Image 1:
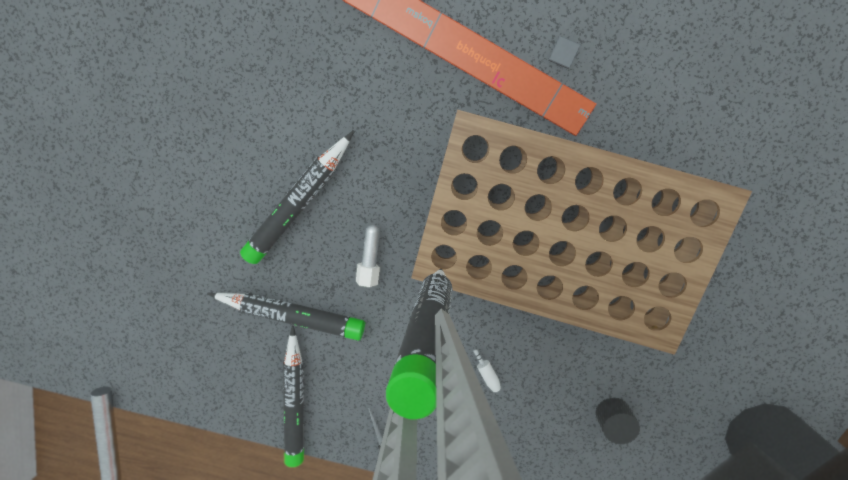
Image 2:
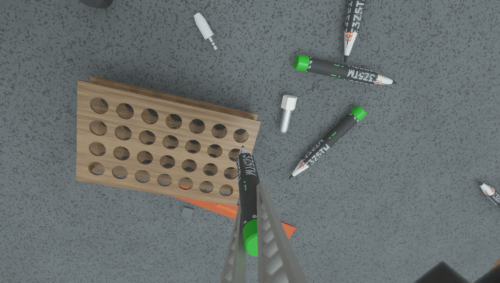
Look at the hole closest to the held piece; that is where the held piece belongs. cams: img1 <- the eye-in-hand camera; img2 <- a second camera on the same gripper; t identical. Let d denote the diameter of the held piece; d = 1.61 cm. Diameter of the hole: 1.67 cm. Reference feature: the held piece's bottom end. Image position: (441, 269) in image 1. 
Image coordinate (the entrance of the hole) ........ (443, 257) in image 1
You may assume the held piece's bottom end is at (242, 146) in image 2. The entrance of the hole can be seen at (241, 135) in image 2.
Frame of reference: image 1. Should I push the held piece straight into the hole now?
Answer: Yes. It's lined up and straight, so guide it straight in.
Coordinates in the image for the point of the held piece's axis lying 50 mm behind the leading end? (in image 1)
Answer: (433, 301)
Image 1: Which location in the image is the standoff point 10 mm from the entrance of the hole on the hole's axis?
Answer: (442, 261)
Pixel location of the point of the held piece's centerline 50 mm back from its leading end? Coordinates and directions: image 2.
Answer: (247, 171)
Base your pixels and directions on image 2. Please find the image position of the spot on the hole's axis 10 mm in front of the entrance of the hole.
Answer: (241, 139)
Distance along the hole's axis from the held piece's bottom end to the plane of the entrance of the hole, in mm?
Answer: 27.6 mm
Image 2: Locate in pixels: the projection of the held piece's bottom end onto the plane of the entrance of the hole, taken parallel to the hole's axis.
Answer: (240, 135)
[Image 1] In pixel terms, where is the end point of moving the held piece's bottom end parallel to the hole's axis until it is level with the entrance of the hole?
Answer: (443, 257)
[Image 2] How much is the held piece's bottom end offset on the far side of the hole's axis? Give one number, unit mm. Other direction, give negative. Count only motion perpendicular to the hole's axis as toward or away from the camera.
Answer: 0.0
